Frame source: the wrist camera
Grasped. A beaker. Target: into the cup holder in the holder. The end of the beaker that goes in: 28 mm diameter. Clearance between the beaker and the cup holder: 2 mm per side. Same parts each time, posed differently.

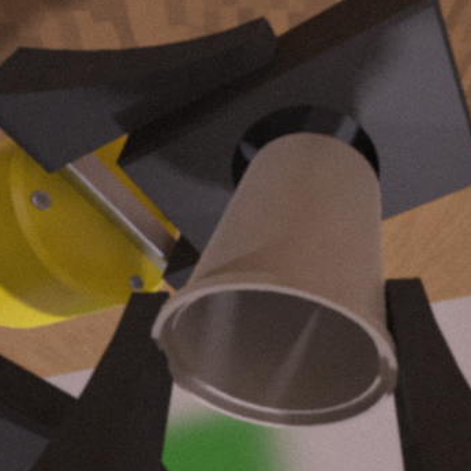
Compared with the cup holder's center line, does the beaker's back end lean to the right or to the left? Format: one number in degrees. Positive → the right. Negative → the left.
-9

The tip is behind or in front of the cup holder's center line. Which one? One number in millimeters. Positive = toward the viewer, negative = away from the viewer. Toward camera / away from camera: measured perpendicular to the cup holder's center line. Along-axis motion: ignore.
0.0

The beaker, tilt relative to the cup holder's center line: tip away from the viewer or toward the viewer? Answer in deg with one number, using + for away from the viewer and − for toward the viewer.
0

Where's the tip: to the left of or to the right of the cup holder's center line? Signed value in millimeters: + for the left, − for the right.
-1.1
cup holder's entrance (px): (306, 176)
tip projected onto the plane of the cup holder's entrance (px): (311, 176)
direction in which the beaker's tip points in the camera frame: [0.12, -0.73, 0.67]

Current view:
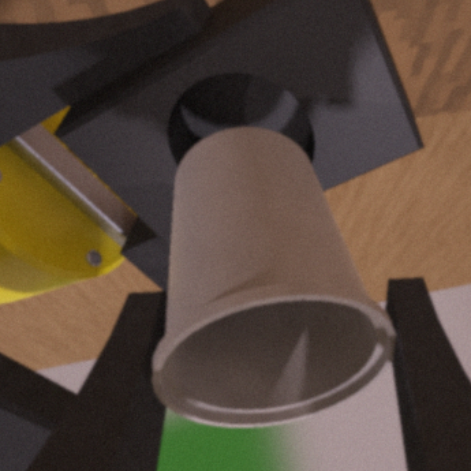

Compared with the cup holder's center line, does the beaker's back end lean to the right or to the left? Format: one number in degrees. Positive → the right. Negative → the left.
+10

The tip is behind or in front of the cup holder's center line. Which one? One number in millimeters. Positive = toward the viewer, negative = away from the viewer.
-0.9

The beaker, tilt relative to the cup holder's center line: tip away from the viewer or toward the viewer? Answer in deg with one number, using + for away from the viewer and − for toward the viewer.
-1

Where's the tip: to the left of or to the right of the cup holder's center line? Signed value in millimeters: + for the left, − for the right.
-1.9
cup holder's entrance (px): (242, 145)
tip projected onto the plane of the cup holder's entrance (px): (250, 150)
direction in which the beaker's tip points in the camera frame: [-0.21, -0.77, 0.60]

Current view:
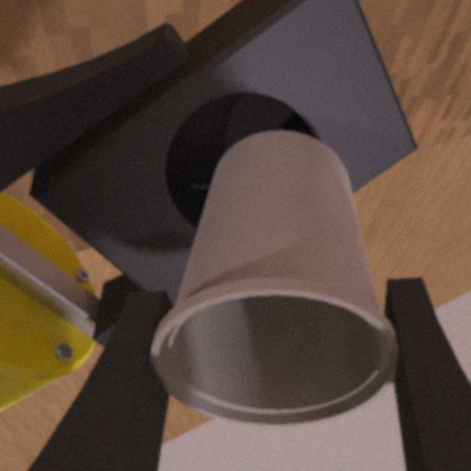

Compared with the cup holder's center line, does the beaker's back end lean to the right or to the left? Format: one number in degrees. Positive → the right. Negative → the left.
-18

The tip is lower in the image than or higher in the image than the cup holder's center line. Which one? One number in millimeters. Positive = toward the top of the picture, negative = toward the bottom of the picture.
-3.0

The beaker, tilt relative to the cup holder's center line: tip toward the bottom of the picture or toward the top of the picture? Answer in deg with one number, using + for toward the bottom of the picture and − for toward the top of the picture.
-10

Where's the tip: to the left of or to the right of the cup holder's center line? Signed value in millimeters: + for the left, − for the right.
-6.1
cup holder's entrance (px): (246, 173)
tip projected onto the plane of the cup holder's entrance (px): (275, 182)
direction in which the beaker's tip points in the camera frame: [-0.04, -0.76, 0.65]

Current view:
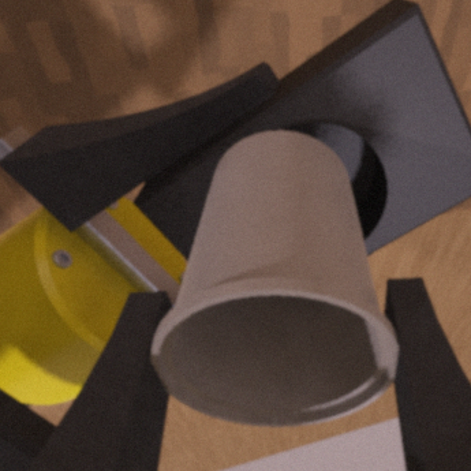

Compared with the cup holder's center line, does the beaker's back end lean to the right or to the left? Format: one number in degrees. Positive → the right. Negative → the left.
-3

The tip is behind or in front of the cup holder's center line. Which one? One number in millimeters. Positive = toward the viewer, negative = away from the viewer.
+4.1

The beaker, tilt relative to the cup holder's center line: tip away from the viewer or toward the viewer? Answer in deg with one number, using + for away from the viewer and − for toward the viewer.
-14

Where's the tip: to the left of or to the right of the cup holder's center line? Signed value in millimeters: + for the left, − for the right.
+7.1
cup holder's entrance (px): (316, 197)
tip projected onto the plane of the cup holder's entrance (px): (282, 182)
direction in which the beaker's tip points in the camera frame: [-0.04, -0.76, 0.65]

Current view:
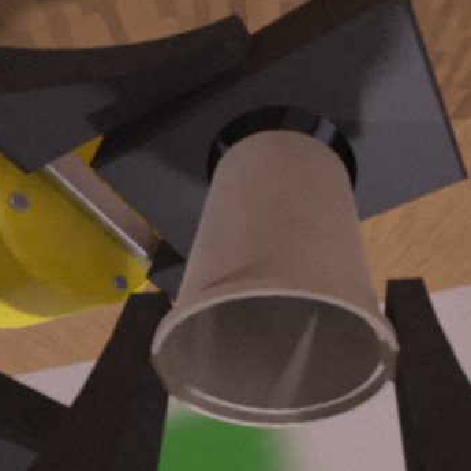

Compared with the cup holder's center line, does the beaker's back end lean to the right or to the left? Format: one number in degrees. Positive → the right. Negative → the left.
0

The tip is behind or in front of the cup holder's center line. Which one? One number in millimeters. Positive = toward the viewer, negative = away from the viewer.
0.0

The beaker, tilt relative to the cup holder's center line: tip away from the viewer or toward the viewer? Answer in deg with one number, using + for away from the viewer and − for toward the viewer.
0

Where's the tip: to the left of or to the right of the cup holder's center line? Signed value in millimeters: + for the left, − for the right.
0.0
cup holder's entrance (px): (282, 177)
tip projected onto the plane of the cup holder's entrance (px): (282, 177)
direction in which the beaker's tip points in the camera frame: [-0.04, -0.76, 0.65]

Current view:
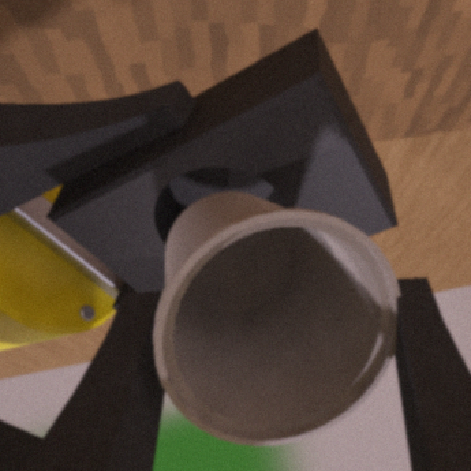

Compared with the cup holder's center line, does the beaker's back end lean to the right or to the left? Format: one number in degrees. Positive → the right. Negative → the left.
+12

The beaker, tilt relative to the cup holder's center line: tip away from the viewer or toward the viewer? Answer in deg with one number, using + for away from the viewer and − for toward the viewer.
+30

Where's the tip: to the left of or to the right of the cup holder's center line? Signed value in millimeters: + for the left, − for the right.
-2.3
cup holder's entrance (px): (225, 226)
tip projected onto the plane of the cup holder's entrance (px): (235, 226)
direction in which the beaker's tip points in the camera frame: [-0.35, -0.35, 0.87]

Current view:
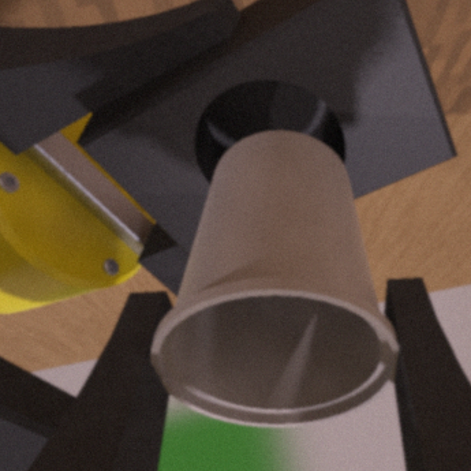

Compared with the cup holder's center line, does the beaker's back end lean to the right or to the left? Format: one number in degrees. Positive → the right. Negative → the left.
0

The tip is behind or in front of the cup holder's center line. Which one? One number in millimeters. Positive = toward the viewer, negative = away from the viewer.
-3.1

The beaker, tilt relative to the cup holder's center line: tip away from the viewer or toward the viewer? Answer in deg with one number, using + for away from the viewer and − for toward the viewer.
0

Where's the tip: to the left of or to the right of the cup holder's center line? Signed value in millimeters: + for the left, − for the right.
-2.6
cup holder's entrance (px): (271, 154)
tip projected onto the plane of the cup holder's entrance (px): (282, 167)
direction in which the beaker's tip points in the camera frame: [-0.04, -0.76, 0.65]
